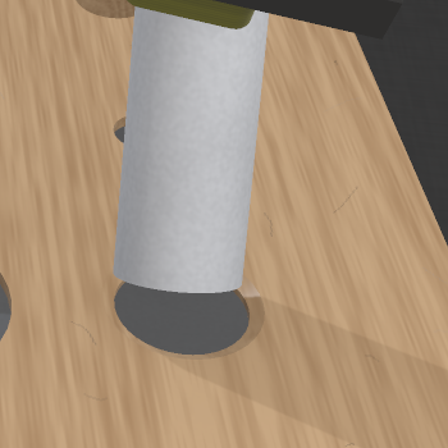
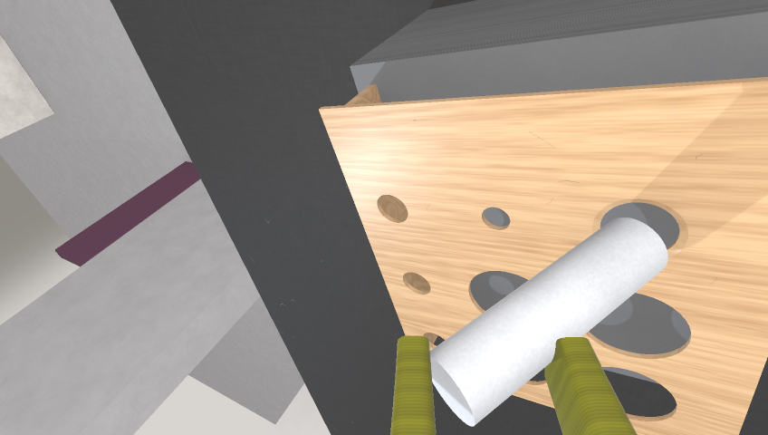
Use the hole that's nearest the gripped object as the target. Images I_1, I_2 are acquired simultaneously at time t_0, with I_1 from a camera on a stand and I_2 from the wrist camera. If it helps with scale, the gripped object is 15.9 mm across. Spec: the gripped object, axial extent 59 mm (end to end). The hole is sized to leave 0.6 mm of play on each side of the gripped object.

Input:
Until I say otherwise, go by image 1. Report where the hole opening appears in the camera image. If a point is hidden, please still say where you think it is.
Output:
[182, 302]

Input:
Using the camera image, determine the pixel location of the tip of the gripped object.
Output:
[177, 277]

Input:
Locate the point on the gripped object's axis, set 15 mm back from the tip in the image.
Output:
[188, 157]

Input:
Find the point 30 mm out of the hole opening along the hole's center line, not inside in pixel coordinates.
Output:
[221, 106]

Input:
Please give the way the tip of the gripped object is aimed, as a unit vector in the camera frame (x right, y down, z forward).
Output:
[-0.06, 0.98, 0.21]

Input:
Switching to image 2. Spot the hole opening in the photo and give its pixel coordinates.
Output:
[637, 232]

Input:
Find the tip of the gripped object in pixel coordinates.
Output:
[634, 246]

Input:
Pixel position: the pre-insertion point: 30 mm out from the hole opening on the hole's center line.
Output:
[623, 325]

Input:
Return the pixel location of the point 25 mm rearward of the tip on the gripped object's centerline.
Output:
[564, 300]

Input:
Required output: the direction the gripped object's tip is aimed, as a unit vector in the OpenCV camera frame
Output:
[0.82, -0.46, 0.32]

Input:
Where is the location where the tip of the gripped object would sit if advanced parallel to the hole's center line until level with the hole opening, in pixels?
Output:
[636, 235]

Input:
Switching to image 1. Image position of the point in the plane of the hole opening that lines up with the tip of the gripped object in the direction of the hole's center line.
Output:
[172, 300]

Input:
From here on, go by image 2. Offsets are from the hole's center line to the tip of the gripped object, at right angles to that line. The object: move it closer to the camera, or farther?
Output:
Closer

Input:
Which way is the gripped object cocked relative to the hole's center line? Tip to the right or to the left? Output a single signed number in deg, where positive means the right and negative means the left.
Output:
28
